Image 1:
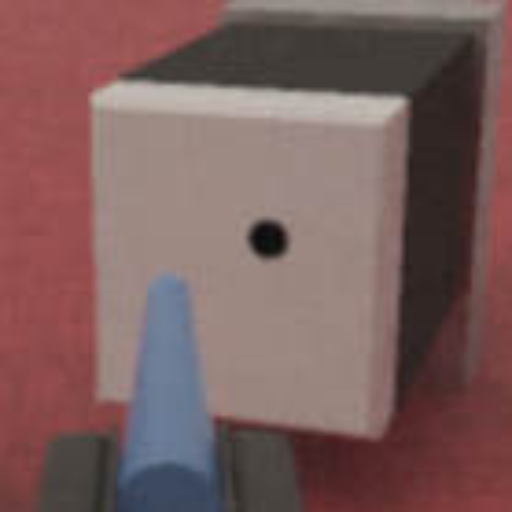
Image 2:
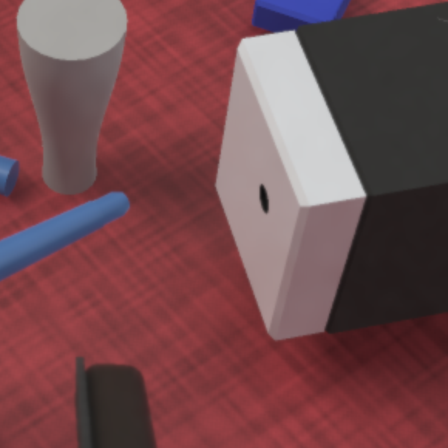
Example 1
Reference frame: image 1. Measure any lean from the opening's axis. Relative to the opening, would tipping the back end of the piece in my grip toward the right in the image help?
No
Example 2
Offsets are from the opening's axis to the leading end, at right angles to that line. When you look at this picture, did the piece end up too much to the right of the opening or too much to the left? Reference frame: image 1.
left
